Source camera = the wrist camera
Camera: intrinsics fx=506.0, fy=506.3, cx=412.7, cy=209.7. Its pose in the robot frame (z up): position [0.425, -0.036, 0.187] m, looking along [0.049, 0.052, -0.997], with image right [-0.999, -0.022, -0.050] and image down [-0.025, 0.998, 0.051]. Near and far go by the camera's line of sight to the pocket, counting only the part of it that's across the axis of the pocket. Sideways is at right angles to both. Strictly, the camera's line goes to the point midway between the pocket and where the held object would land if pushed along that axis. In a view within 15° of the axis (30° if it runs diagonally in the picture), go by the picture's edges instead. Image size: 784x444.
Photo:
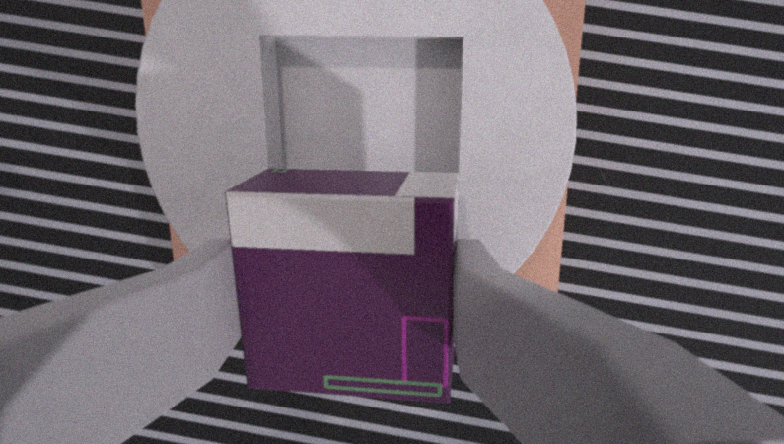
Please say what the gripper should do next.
Tilt the held block's back end 3° right and 3° to the near side, pivoting on its leading end. Move the held block 17 mm left and 25 mm to the near side. Then guide it straight in.

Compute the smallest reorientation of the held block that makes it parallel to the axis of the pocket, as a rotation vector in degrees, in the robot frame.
[1, -4, 1]

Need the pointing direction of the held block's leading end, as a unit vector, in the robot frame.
[-0.07, -0.24, -0.97]

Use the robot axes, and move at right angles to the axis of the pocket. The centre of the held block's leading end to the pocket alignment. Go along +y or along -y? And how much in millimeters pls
-y, 29 mm

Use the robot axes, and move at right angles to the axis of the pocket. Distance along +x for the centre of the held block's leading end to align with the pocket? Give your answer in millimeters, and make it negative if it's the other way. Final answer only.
2

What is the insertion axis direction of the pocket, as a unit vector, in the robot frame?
[0.00, -0.22, -0.98]
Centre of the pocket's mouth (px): [362, 138]
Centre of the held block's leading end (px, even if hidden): [364, 259]
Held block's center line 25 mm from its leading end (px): [340, 303]
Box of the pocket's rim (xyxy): [259, 34, 463, 234]
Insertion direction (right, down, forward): [0.05, -0.27, 0.96]
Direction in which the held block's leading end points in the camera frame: [0.12, -0.29, 0.95]
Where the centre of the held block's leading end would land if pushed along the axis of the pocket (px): [370, 244]
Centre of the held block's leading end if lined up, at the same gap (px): [355, 144]
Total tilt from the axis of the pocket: 4°
